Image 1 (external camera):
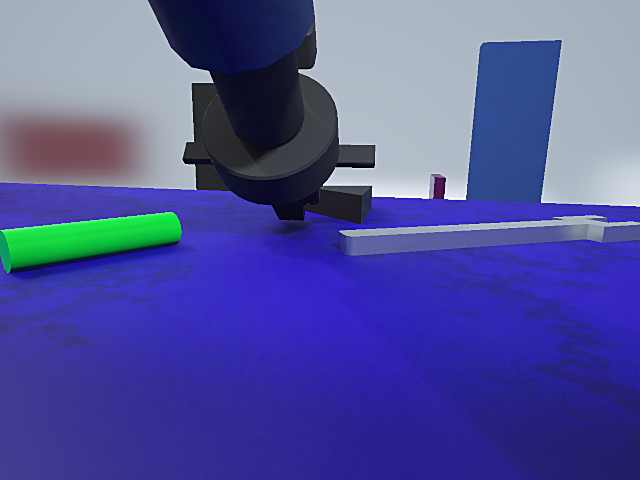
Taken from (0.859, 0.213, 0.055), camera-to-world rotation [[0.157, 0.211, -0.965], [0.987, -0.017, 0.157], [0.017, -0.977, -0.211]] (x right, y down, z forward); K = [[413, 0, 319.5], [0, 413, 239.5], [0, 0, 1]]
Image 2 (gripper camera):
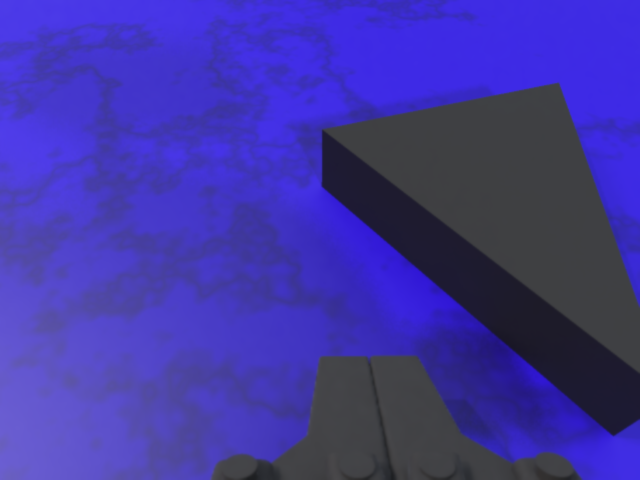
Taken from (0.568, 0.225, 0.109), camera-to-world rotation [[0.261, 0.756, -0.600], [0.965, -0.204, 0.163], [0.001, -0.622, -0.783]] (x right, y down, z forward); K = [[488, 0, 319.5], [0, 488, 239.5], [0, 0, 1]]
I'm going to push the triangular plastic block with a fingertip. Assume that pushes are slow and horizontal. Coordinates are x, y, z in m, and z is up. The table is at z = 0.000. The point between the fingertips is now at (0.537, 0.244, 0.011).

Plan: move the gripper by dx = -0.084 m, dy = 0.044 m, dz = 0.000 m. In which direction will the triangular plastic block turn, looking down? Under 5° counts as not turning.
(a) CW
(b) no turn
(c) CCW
a
